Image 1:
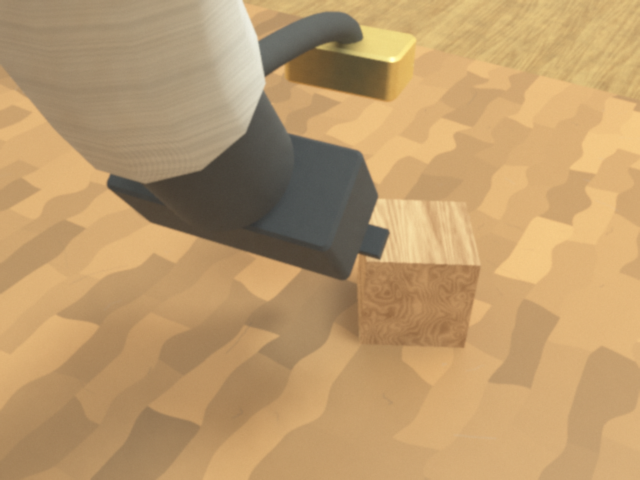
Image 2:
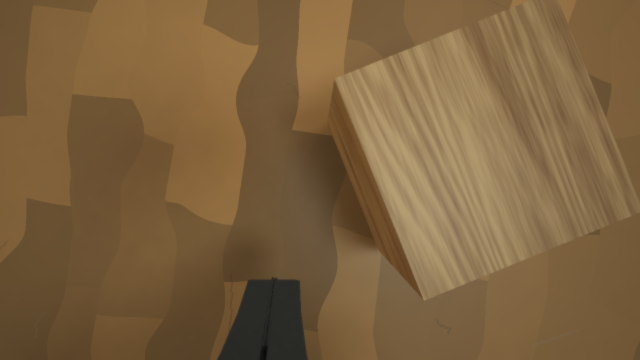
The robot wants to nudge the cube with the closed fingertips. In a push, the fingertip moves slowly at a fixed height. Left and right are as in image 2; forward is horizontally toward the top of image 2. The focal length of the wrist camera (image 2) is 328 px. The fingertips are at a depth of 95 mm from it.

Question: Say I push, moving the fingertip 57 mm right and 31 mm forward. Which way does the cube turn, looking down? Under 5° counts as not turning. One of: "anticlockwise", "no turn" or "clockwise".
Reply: anticlockwise

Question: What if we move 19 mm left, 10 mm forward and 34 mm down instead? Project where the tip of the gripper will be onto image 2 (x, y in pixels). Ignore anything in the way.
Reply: [237, 235]

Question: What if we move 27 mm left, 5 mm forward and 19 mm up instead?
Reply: [146, 294]

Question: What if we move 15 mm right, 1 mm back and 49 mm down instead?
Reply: [324, 255]

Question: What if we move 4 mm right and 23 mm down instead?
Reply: [294, 267]
